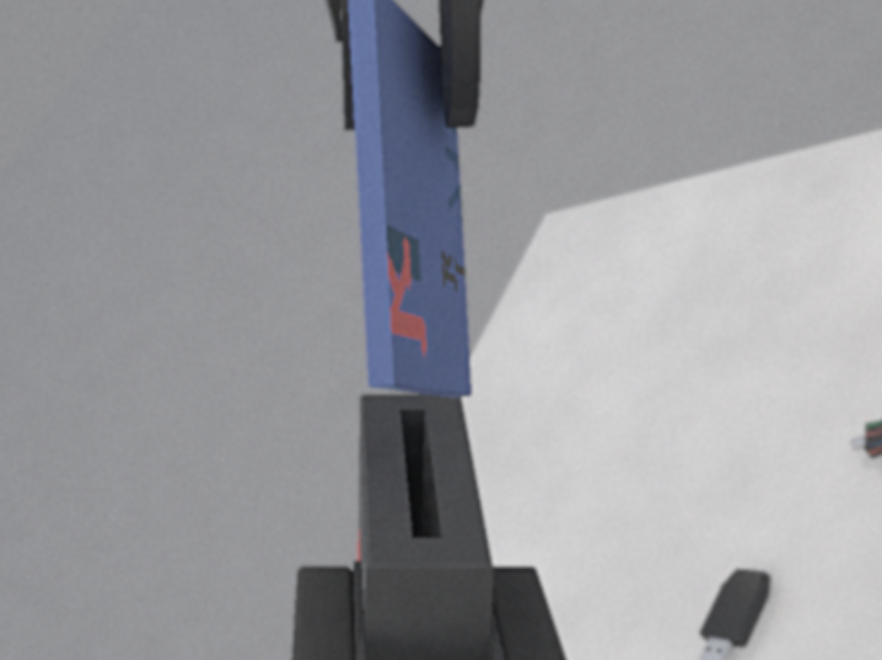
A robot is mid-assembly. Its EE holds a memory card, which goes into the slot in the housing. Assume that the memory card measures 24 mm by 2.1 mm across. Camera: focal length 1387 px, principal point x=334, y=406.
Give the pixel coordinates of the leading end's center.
x=425, y=392
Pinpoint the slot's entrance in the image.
x=419, y=468
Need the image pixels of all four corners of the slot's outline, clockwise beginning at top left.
x=399, y=409, x=425, y=409, x=442, y=538, x=411, y=538
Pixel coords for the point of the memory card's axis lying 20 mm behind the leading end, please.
x=412, y=160
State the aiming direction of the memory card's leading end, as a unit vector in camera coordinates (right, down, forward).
[0.05, 1.00, -0.05]
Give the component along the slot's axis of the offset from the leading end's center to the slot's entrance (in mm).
10.7 mm
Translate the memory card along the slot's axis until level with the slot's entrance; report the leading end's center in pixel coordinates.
x=421, y=501
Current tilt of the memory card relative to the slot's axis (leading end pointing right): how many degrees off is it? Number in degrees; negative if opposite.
5
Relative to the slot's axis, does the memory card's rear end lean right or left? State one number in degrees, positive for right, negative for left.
-5
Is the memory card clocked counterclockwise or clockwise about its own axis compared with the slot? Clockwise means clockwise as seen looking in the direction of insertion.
clockwise
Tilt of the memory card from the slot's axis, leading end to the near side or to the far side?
near side
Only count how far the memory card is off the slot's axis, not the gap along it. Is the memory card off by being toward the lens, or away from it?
Toward the lens, 5.9 mm.
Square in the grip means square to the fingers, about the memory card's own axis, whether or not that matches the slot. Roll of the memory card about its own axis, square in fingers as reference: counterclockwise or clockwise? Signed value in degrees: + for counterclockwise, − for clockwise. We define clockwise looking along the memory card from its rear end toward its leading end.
-19
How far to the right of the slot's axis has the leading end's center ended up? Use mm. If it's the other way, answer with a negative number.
0.3
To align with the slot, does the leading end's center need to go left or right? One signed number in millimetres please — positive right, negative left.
-0.3
